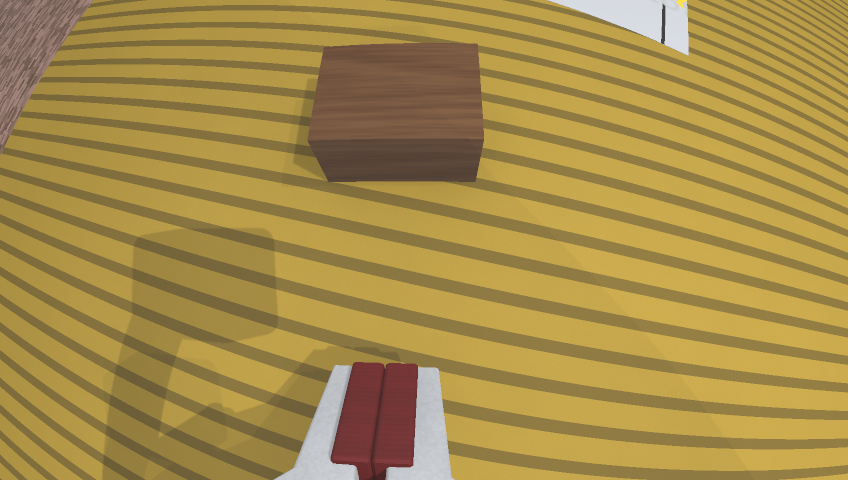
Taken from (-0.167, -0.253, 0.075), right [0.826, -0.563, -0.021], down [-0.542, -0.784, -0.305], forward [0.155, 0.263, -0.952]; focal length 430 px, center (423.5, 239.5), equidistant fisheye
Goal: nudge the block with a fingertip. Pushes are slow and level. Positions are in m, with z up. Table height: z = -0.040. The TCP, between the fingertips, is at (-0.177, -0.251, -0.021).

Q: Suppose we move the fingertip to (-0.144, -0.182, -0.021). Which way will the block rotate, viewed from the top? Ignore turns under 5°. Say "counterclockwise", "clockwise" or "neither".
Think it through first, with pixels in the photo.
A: The push goes from (387, 391) to (352, 99).
In the photo, it goes mostly up.
The center of mass is at (400, 112). Projected to the push's height, it's at (398, 98).
The push's line passes left of the center of mass.
Pushing up, left of the center of mass, turns it clockwise.
Answer: clockwise
